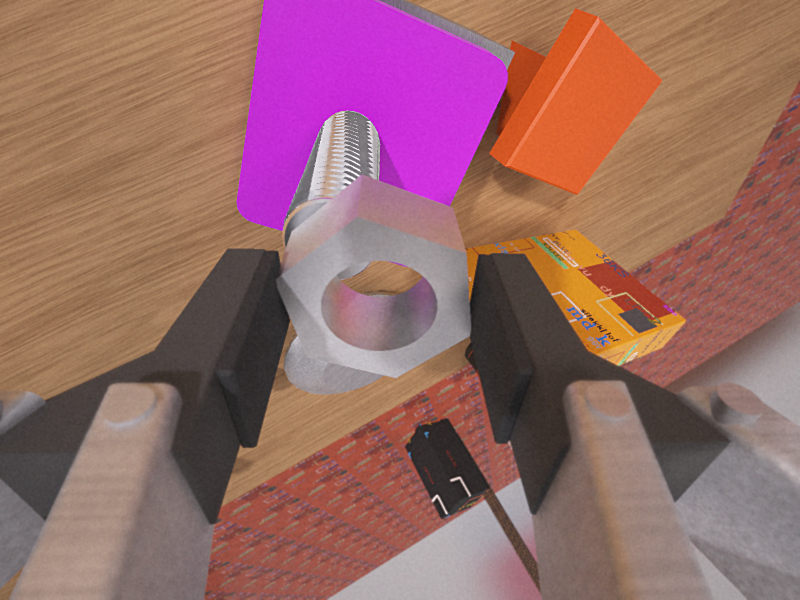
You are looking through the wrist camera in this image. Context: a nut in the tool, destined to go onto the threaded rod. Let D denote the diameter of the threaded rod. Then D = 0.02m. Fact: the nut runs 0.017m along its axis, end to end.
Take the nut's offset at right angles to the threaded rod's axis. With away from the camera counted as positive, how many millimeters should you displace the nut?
-2.0 mm
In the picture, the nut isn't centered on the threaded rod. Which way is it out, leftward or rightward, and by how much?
Rightward, 10.5 mm
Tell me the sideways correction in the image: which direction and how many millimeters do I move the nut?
Left, 10.5 mm
